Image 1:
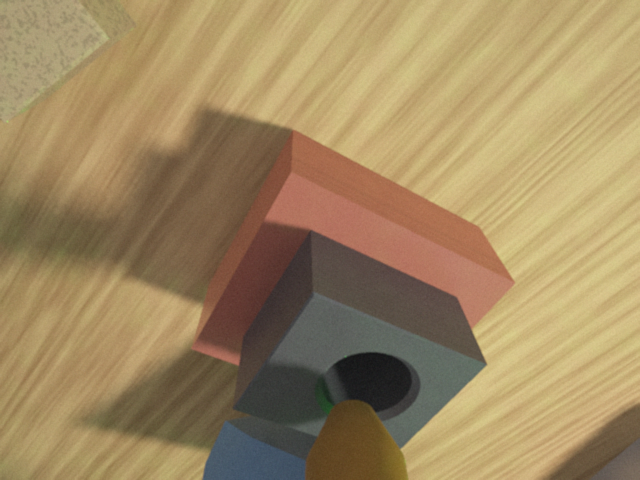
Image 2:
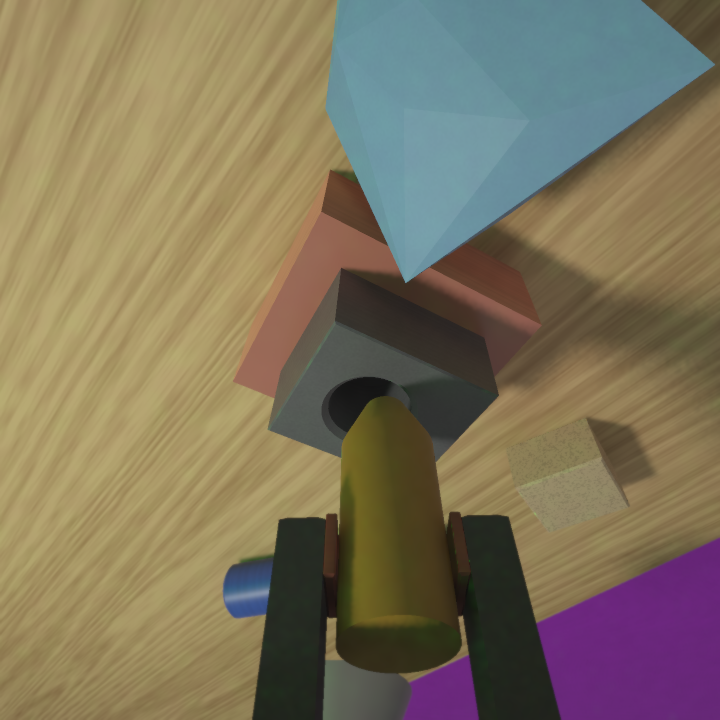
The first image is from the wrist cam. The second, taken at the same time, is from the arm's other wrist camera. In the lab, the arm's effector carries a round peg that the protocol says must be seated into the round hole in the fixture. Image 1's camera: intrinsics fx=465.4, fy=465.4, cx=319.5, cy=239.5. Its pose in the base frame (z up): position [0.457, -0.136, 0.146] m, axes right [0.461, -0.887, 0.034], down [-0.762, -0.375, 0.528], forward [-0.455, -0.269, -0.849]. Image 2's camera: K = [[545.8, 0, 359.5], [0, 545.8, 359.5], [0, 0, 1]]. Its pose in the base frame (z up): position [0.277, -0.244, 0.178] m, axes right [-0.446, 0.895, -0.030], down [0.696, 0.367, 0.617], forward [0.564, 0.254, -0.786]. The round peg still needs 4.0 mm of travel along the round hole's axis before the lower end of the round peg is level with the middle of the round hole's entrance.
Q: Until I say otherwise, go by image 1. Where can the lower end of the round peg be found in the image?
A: [351, 414]

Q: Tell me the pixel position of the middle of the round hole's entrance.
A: [367, 390]

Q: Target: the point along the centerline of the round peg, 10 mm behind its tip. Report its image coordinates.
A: [354, 449]

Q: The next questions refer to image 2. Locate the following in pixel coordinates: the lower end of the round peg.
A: [385, 411]

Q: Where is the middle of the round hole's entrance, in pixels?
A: [369, 413]

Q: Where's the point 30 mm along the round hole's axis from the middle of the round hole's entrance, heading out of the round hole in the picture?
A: [367, 497]

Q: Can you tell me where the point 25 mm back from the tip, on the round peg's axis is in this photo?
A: [389, 482]

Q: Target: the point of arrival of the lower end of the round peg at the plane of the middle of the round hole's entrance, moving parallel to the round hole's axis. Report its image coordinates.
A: [384, 401]

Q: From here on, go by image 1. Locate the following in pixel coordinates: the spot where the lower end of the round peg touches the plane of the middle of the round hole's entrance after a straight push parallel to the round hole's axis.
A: [350, 401]

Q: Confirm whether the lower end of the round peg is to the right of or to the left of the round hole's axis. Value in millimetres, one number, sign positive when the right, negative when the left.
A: -5.0

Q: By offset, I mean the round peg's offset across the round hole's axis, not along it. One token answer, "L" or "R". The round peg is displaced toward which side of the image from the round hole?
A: L

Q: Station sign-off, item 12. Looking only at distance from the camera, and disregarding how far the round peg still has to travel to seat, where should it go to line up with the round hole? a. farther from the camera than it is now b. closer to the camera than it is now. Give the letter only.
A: b

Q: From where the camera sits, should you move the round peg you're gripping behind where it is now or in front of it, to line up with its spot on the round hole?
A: In front

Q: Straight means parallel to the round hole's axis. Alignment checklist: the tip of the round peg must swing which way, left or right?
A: left

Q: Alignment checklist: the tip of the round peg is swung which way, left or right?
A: right
